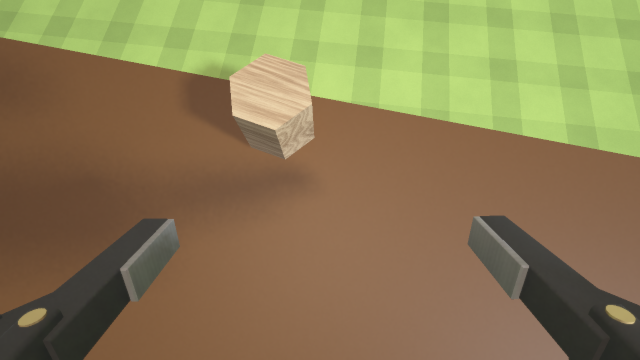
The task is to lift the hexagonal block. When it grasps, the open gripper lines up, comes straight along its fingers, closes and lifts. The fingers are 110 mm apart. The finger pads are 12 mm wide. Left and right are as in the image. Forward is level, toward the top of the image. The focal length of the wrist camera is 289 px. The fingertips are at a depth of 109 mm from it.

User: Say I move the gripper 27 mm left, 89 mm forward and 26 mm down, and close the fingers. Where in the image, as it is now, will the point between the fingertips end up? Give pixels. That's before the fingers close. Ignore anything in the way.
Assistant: (274, 76)

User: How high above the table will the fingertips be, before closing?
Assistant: 40 mm

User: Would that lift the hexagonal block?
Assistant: Yes.

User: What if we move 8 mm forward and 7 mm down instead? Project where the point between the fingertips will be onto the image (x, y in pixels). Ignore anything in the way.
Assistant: (322, 215)

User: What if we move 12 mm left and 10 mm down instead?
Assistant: (293, 234)

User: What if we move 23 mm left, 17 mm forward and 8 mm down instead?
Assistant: (268, 192)
